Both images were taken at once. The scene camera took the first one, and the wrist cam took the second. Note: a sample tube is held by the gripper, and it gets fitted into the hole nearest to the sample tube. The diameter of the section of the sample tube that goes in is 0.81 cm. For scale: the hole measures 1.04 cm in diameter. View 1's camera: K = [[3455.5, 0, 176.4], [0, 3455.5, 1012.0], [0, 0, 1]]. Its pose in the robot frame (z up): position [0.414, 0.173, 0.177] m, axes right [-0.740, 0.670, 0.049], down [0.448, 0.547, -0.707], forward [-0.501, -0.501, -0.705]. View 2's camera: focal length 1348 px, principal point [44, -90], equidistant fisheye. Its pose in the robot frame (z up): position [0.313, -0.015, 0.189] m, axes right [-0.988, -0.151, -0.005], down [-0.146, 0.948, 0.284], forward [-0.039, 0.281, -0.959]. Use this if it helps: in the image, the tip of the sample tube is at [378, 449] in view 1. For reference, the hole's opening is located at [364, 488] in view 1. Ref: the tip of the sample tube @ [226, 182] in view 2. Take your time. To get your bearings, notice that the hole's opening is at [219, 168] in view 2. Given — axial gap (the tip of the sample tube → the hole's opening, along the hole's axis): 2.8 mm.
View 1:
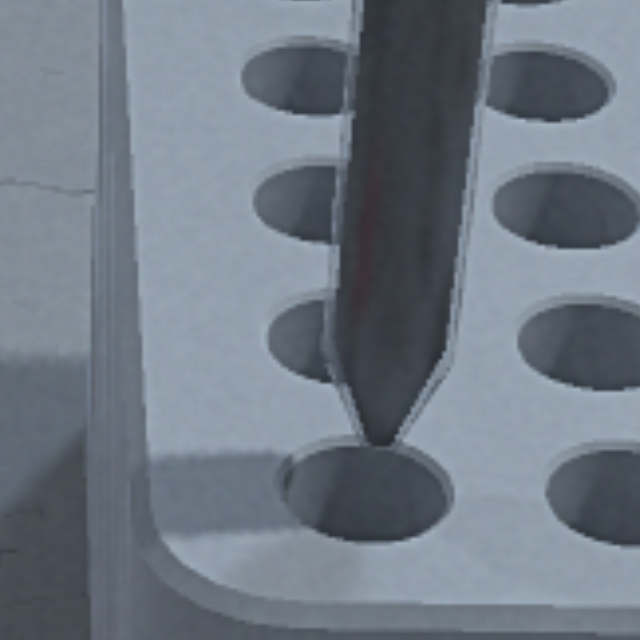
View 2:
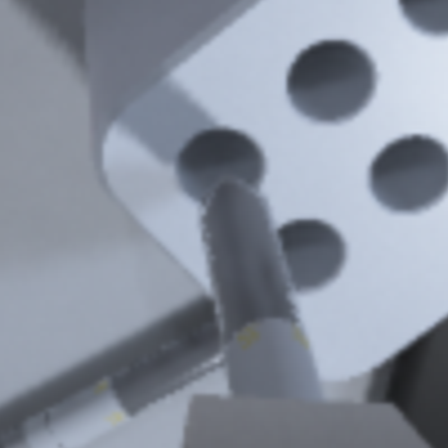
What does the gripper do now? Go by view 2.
It's lined up and straight, so push it straight in.
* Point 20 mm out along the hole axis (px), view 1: [394, 209]
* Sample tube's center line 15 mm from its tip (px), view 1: [400, 241]
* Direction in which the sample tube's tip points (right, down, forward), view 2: [0.01, -0.28, 0.96]
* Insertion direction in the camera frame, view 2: [0.00, -0.28, 0.96]
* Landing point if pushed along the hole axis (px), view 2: [224, 171]
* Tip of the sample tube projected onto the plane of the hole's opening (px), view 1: [374, 486]
